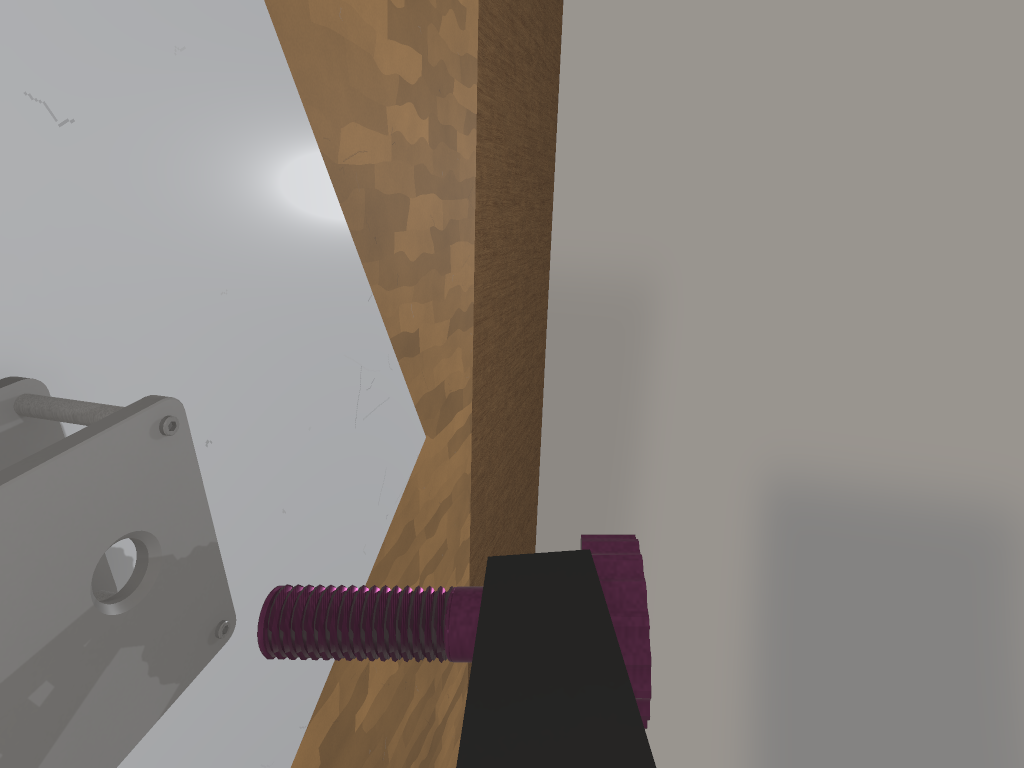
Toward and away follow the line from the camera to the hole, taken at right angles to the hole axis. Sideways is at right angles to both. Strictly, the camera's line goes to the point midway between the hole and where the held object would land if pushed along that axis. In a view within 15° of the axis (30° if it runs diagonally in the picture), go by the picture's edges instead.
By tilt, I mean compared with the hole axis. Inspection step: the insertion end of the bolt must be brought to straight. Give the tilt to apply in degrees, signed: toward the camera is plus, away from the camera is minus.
-5°
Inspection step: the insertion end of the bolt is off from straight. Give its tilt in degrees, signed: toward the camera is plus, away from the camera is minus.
5°
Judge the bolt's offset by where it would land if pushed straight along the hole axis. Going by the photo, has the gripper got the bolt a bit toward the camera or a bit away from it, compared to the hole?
A bit toward the camera, 5.7 mm.
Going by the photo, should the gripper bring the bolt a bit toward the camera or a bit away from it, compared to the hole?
A bit away from the camera, 5.7 mm.
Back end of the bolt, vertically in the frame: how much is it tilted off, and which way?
10°, up
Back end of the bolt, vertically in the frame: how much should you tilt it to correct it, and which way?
10°, down
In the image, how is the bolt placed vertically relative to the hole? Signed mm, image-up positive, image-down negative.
-2.8 mm
